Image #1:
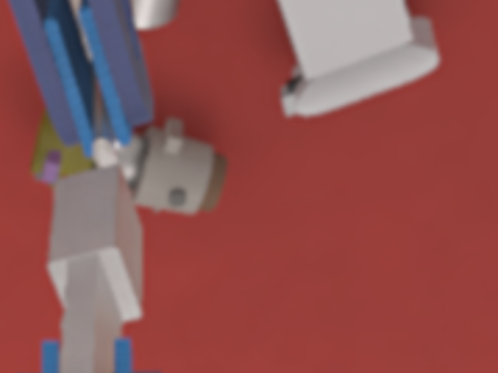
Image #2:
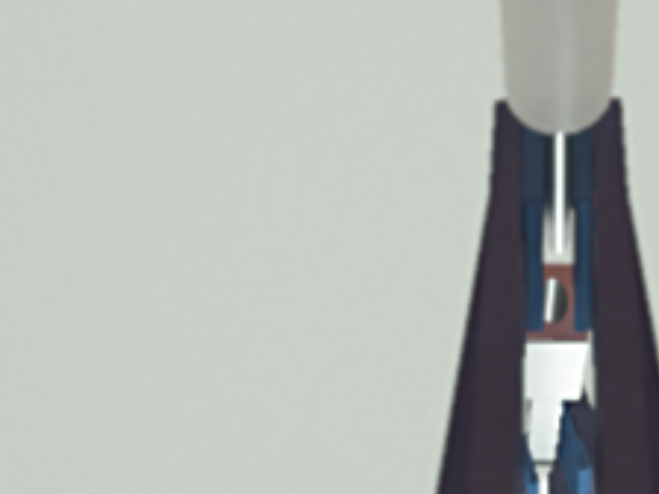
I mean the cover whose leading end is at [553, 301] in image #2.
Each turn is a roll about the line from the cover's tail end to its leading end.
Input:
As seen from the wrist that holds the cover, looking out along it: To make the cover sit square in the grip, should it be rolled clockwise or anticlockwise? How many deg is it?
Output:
Clockwise, 16°
